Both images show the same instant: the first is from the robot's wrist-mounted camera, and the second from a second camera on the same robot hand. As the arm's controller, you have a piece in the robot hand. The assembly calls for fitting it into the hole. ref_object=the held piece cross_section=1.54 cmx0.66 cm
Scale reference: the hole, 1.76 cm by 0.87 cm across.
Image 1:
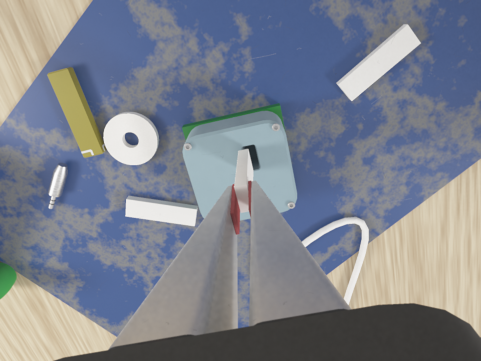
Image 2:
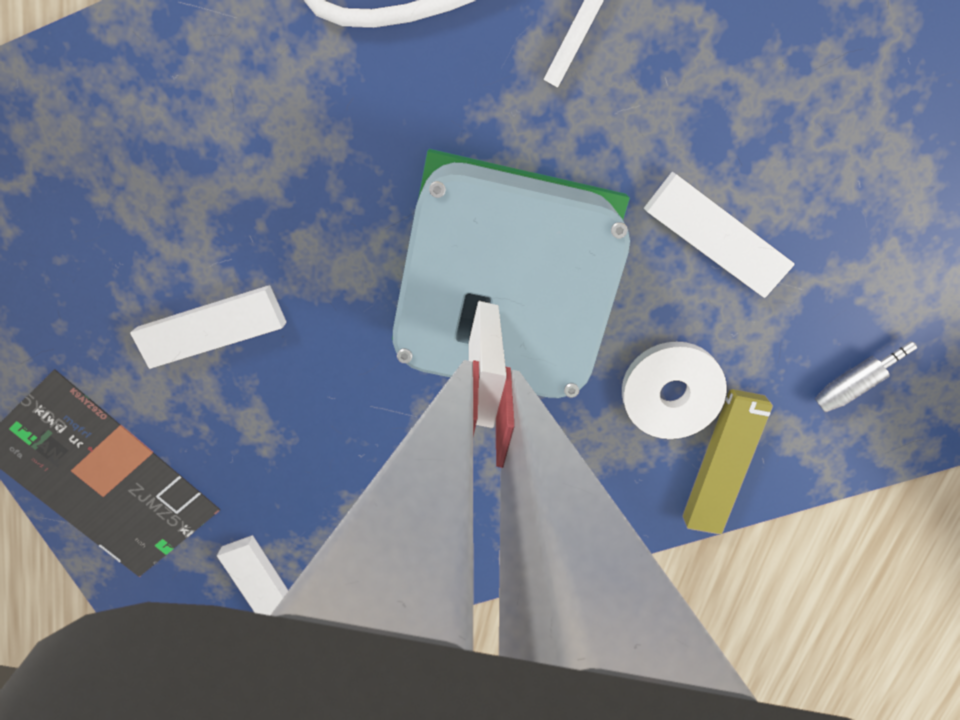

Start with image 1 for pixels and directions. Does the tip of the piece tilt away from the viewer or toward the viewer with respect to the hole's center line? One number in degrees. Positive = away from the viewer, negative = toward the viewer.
0
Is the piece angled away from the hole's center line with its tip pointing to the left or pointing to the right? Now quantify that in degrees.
Right, 1°
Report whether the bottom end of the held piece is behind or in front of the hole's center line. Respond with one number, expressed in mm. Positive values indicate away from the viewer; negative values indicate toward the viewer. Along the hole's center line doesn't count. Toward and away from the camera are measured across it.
0.6
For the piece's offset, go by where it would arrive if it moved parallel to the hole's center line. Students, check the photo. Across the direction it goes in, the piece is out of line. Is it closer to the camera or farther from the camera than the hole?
Farther
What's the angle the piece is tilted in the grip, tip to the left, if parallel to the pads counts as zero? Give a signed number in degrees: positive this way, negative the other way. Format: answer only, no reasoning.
-1
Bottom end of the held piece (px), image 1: x=245, y=160
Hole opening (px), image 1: x=251, y=158
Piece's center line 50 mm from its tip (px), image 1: x=243, y=194
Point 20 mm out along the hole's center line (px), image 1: x=251, y=169
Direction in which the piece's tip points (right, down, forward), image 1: [0.03, -0.41, 0.91]
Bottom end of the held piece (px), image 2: x=483, y=325
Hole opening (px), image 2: x=473, y=320
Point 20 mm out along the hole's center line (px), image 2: x=471, y=342
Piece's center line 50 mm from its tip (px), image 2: x=486, y=391
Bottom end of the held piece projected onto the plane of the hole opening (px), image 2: x=483, y=322
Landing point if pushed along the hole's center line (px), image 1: x=245, y=159
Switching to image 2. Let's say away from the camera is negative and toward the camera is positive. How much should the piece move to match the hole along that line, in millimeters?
+0.7 mm
